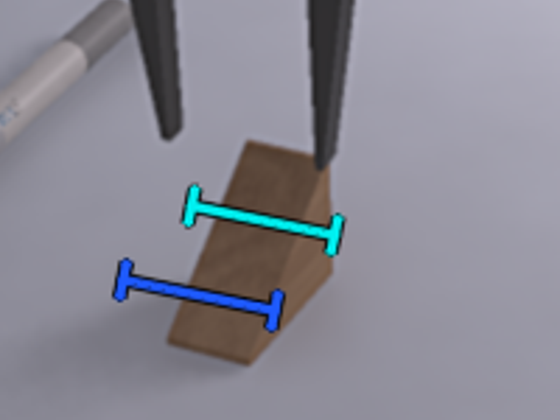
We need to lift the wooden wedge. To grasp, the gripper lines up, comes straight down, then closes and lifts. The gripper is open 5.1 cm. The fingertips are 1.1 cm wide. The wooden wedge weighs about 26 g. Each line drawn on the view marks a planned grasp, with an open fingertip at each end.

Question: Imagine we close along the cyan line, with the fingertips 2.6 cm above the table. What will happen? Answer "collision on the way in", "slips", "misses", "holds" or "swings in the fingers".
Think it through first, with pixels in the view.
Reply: Open fingertips: (191, 205) and (334, 235)
Way in: clear.
The fingers overlap it by 1.3 cm from their tips.
Width at the pads: 2.9 cm
Once gripped, the pads press on it head-on.
Weight: about 26 g
Center of mass: (262, 255), 0.5 cm horizontally from the middle of where it's gripped
The pads can hold that.
Answer: holds
